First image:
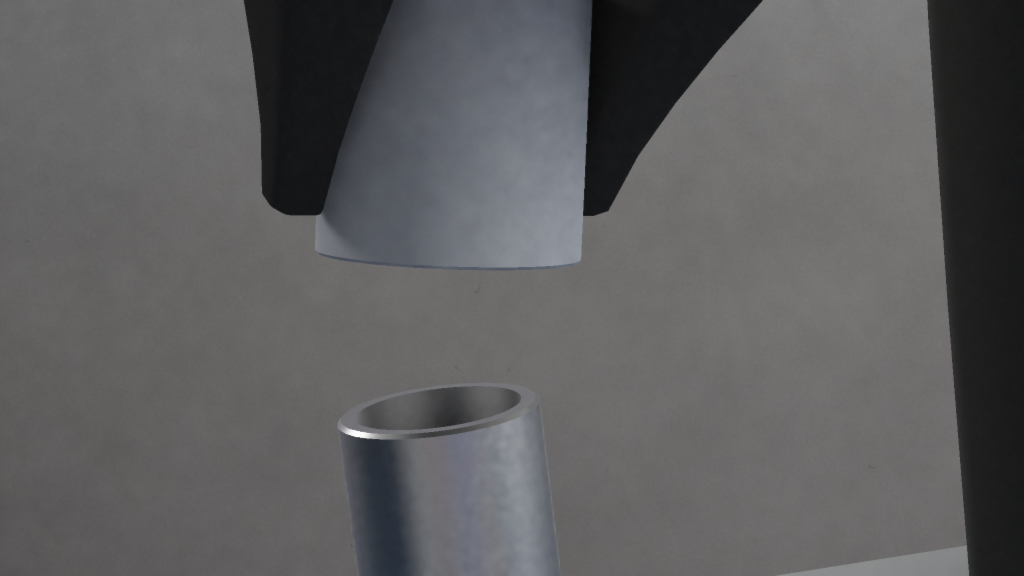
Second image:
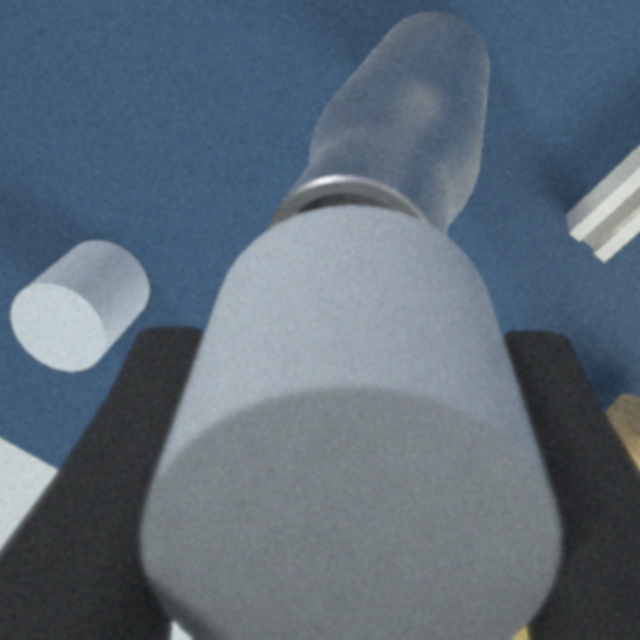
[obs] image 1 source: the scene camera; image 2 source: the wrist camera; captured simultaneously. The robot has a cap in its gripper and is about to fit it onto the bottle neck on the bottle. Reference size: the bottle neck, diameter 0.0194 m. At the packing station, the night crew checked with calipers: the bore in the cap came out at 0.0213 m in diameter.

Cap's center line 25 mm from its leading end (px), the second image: (350, 553)
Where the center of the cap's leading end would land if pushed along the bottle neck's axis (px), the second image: (377, 263)
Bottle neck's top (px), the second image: (349, 261)
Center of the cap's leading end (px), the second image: (353, 332)
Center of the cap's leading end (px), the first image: (448, 256)
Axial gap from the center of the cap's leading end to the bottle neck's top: 14.0 mm
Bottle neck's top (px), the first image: (438, 407)
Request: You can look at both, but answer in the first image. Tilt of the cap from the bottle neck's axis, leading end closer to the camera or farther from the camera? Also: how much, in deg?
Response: Closer, 4°
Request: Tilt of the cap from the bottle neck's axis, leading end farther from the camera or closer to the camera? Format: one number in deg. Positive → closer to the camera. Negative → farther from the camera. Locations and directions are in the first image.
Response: 4
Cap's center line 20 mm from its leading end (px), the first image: (456, 43)
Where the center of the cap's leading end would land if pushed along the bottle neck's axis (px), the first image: (466, 400)
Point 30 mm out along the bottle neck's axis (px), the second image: (272, 443)
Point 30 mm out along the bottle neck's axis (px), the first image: (397, 93)
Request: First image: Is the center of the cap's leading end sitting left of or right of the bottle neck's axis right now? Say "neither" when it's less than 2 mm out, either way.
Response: Right
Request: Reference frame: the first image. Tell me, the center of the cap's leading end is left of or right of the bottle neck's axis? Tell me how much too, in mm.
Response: Right, 2.7 mm
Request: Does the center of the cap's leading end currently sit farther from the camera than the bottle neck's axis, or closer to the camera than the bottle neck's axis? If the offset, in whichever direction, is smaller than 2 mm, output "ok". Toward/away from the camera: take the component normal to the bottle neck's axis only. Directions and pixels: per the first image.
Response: ok
